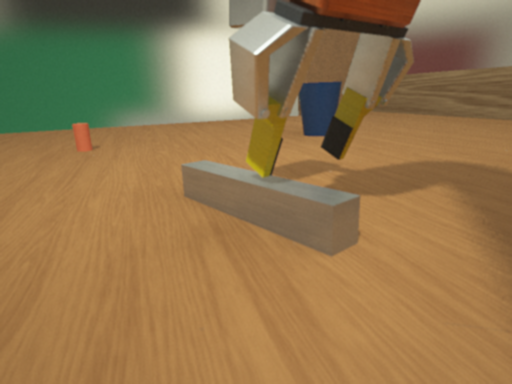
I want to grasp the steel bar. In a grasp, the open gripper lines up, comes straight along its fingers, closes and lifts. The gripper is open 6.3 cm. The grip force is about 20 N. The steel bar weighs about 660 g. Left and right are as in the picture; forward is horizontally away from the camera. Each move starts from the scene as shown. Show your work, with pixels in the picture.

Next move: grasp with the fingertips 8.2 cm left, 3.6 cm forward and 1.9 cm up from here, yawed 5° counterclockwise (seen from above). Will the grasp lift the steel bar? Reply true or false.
Open fingertips: (146, 135) and (217, 127)
Their height above the table: 5.2 cm
Way in: clear.
Between the pads: nothing. They close 2.4 cm short of it.
Answer: false

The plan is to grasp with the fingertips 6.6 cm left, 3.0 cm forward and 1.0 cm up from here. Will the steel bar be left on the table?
Open fingertips: (167, 147) and (240, 137)
Their height above the table: 4.4 cm
Way in: clear.
Between the pads: nothing. They close 1.5 cm short of it.
Answer: Yes

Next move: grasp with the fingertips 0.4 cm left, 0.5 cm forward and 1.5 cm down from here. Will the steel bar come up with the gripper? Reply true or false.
Open fingertips: (256, 188) and (321, 171)
Their height above the table: 1.9 cm
Way in: a finger hits the steel bar at (261, 182).
Answer: false

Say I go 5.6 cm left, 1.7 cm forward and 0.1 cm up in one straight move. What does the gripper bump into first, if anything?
Path of the gripper's tip: (298, 160) to (218, 156)
Height above the table: 3.3 cm to 3.5 cm
Nothing is in the way.
Answer: Nothing

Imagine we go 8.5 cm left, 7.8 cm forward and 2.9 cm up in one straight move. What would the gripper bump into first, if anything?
Path of the gripper's tip: (298, 160) to (190, 114)
Height above the table: 3.3 cm to 6.2 cm
Nothing is in the way.
Answer: Nothing

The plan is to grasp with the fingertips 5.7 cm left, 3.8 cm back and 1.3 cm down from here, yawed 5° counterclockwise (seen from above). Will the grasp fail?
Open fingertips: (159, 212) and (248, 186)
Their height above the table: 2.0 cm
Way in: a finger hits the steel bar at (269, 179).
Answer: Yes
